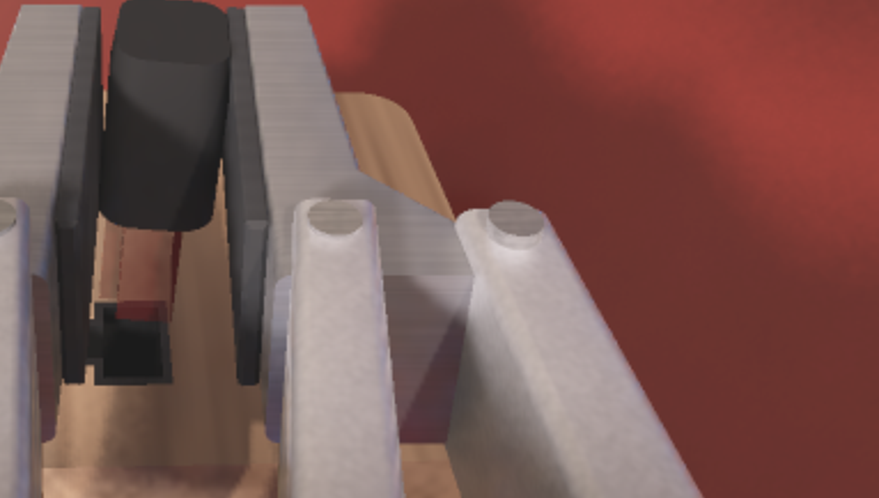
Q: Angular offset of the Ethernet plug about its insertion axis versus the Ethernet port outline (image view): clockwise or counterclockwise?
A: clockwise
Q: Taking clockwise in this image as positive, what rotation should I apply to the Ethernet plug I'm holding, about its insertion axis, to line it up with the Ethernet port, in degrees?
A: -3°
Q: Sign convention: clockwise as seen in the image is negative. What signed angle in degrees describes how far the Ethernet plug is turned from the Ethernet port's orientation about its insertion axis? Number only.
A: -3
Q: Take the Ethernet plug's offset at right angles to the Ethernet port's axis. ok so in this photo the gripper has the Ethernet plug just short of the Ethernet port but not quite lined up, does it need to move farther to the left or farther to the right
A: farther to the left
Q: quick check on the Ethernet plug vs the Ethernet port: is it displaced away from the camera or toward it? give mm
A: toward the camera, 1.0 mm
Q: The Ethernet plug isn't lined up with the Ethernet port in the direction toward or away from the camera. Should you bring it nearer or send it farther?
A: Farther
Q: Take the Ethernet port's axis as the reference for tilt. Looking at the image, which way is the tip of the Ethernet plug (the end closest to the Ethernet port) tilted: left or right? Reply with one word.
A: left
